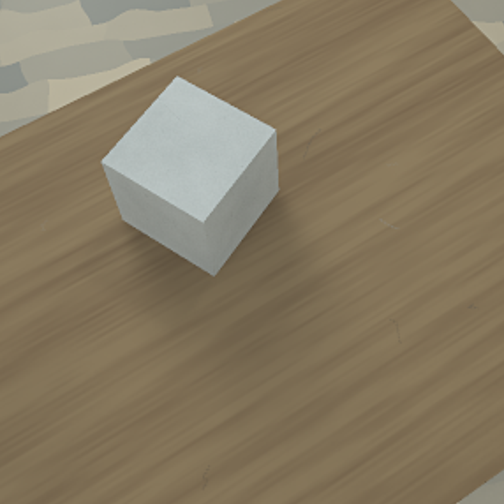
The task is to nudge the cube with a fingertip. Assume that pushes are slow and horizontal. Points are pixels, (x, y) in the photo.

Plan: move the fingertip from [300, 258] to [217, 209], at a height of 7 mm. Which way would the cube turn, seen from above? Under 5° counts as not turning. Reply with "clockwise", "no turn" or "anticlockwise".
no turn
